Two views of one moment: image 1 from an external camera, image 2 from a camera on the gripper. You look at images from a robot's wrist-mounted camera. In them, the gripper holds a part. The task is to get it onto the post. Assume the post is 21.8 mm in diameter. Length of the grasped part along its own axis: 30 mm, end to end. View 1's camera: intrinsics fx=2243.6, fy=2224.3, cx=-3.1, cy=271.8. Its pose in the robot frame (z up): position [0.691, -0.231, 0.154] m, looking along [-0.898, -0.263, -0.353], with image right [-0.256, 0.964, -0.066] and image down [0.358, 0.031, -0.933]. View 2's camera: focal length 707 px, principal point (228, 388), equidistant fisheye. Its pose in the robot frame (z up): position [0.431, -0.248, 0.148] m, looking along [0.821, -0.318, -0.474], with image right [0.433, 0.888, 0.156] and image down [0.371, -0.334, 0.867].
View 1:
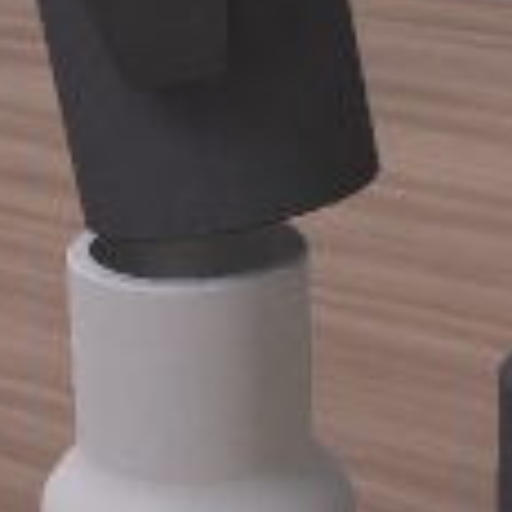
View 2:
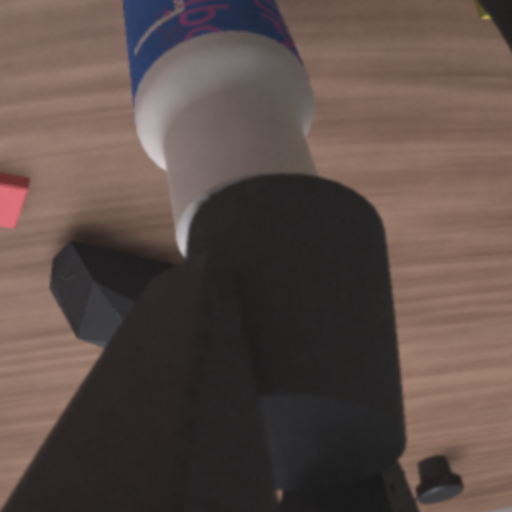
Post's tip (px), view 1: (187, 244)
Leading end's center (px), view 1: (231, 197)
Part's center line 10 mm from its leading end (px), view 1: (210, 90)
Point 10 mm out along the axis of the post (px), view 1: (183, 140)
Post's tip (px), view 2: (254, 231)
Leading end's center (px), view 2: (286, 241)
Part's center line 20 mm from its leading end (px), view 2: (287, 371)
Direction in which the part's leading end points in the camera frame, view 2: [0.04, -0.88, 0.47]
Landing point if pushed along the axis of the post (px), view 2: (279, 217)
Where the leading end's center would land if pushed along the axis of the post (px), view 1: (233, 244)

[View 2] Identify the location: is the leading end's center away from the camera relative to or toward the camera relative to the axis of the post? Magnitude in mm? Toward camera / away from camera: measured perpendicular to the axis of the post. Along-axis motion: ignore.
1.5 mm toward

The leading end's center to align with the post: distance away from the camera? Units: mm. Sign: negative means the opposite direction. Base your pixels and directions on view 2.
1.5

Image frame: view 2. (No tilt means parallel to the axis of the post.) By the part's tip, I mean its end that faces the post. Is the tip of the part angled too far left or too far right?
Too far right
